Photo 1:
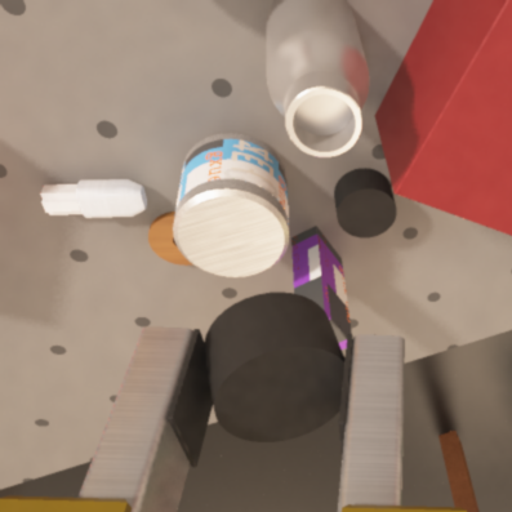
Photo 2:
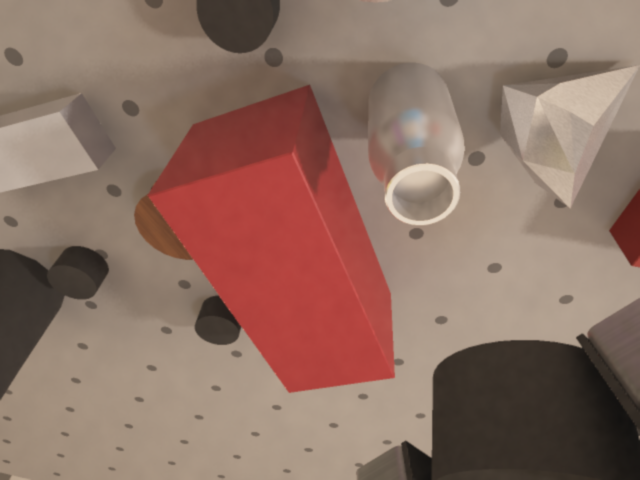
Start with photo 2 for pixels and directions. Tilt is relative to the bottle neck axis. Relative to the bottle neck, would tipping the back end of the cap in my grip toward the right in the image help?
Yes
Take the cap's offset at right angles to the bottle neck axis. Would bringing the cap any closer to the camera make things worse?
Yes
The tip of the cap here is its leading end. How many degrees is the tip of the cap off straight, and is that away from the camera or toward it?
8°, toward the camera
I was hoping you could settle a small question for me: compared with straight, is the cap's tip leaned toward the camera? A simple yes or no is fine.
Yes
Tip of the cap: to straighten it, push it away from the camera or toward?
Away
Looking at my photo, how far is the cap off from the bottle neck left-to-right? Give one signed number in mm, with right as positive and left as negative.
+12.9 mm
